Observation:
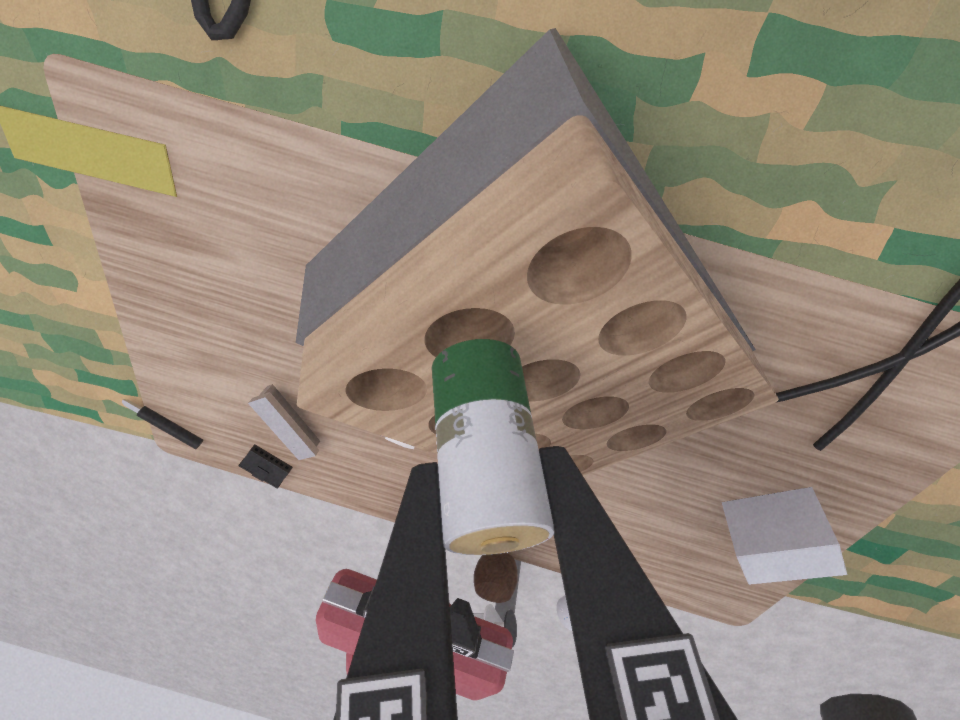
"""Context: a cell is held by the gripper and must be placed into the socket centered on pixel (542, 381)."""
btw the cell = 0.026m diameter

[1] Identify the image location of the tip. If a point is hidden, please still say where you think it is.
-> (476, 365)
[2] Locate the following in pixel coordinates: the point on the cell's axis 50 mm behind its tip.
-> (499, 541)
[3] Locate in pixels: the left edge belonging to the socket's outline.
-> (504, 388)
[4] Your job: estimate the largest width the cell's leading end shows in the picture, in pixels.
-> 89 px
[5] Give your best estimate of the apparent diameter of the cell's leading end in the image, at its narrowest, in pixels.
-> 50 px
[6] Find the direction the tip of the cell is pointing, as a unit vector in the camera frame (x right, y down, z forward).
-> [-0.11, -0.82, 0.56]
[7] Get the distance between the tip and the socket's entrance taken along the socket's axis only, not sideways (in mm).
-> 14 mm
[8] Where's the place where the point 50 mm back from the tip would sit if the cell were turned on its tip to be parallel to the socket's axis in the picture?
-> (499, 541)
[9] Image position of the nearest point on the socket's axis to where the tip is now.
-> (549, 414)
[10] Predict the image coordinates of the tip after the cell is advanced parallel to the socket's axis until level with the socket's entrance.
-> (471, 328)
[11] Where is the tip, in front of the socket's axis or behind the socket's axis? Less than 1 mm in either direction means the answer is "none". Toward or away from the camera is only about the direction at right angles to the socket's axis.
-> in front
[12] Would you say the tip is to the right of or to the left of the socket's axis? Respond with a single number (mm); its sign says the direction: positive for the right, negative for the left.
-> -20
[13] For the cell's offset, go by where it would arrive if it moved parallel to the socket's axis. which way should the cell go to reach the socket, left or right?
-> right
